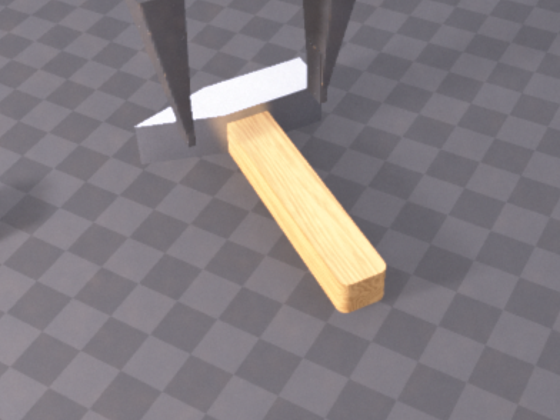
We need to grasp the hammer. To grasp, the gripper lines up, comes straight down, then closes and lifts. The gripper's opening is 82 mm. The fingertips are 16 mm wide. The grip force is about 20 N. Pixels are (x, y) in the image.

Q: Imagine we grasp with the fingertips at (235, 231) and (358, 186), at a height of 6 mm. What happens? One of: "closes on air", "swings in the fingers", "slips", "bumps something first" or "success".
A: swings in the fingers
